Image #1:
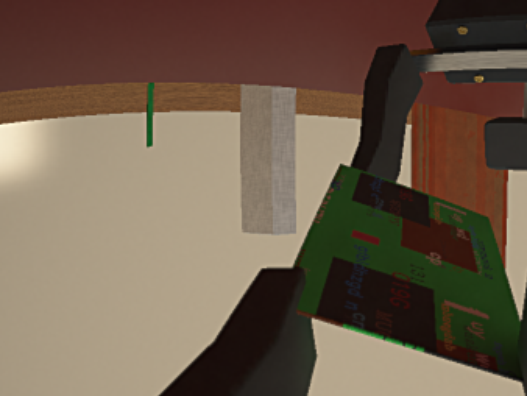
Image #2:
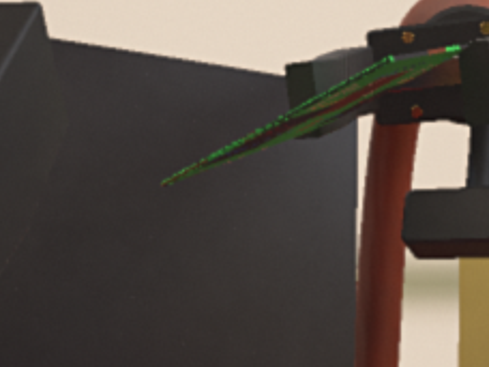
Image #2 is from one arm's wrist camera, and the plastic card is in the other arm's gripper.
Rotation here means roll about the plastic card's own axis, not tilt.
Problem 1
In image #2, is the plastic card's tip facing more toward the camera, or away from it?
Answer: Toward
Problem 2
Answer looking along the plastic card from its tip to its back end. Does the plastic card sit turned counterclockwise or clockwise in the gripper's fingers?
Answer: Counterclockwise
